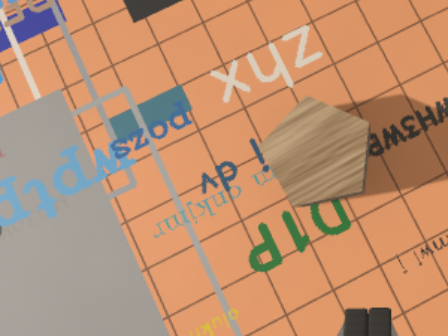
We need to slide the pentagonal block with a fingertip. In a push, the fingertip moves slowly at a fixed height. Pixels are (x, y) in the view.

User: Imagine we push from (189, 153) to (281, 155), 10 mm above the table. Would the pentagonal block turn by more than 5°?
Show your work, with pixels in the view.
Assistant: In the view, it goes mostly right.
The center of mass is at (322, 155).
The push's line passes through the center of mass.
Pushing right, through the center of mass, slides it with almost no turn.
Answer: No.
